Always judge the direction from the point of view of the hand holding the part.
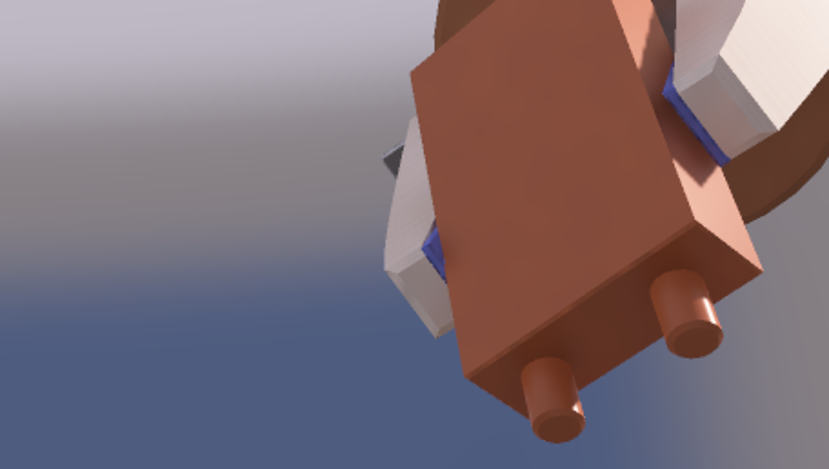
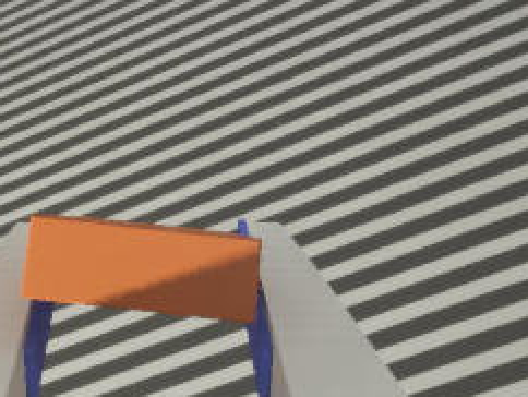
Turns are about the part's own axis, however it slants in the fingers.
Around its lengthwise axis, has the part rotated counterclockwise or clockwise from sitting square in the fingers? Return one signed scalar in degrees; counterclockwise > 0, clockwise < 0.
-6
